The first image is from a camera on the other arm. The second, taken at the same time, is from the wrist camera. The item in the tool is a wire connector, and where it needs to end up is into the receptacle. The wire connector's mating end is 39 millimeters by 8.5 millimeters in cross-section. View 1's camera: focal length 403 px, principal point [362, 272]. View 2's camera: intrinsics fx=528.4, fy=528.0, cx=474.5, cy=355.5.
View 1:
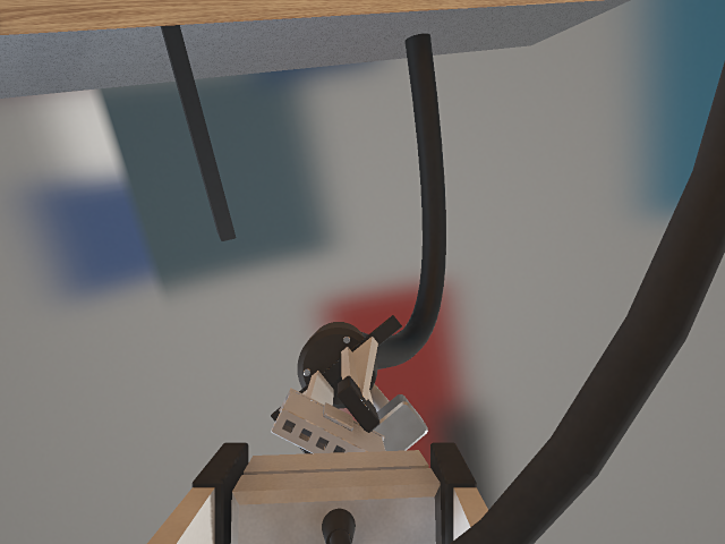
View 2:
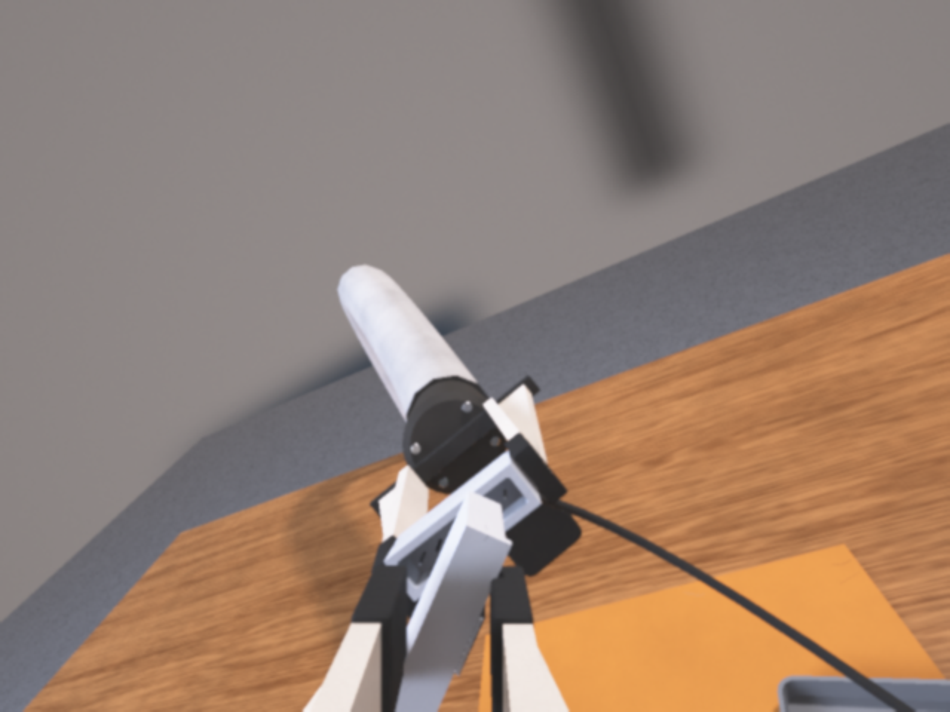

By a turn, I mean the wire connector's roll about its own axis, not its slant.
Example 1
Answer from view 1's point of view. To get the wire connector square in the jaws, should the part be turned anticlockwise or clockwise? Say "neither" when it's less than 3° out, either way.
clockwise
